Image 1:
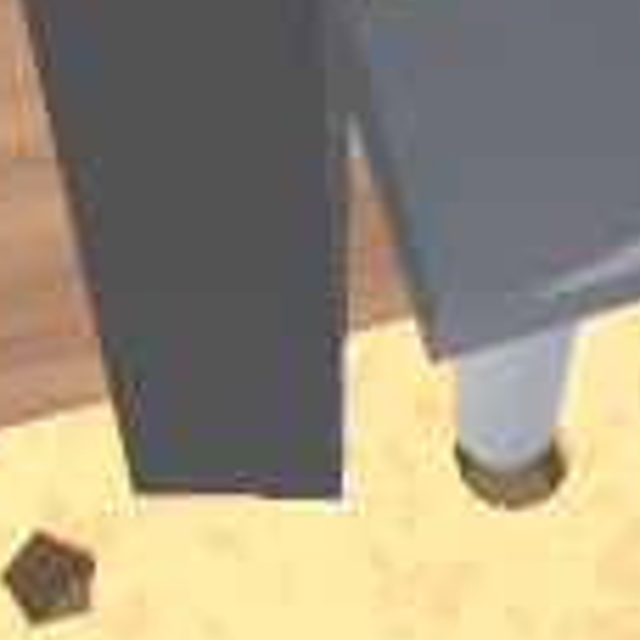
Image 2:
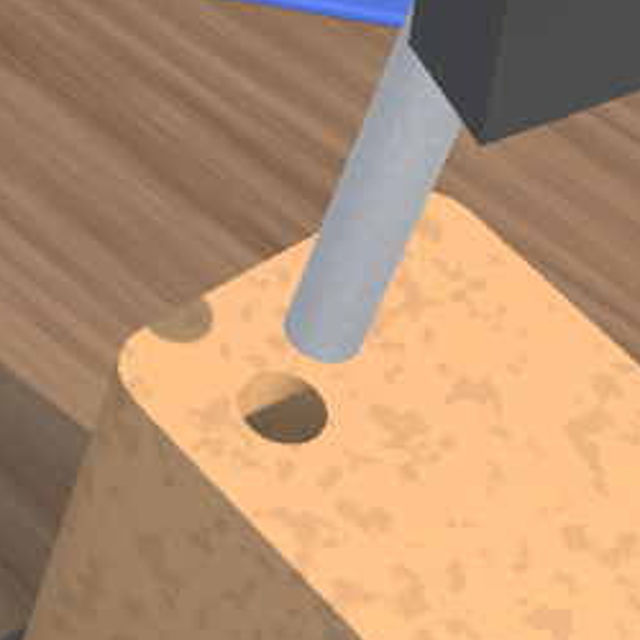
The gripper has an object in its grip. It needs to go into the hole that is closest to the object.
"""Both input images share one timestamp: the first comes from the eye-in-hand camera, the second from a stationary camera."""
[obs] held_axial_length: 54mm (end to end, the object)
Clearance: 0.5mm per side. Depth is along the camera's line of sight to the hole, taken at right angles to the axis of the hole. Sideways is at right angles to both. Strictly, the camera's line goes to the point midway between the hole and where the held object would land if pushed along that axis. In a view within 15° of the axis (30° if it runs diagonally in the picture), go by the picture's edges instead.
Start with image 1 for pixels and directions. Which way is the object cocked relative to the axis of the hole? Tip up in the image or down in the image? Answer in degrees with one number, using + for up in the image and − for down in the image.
0
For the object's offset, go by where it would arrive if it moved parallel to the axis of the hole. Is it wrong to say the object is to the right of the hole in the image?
Yes
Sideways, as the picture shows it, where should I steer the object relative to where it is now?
Further right
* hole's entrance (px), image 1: (513, 452)
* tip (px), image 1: (504, 416)
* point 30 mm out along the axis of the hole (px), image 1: (532, 333)
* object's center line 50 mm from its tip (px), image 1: (542, 142)
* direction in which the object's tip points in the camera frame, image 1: [-0.02, 0.03, 1.00]
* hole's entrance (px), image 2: (282, 407)
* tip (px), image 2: (323, 331)
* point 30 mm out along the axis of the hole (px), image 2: (398, 134)
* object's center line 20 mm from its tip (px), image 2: (403, 142)
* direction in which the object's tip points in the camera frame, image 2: [-0.09, 0.64, 0.77]
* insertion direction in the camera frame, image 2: [-0.09, 0.64, 0.77]
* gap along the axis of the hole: 10.2 mm
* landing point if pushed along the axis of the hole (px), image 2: (286, 416)
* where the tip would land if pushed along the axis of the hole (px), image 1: (499, 451)
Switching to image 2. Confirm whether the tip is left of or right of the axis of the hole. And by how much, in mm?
right, 0.5 mm
